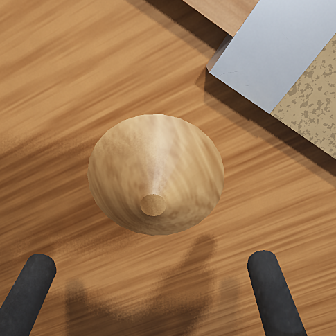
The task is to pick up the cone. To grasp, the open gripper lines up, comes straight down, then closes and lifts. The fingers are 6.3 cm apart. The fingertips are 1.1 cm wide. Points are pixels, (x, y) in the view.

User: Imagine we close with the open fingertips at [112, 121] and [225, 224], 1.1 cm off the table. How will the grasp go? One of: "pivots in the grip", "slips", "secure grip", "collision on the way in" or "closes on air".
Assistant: slips
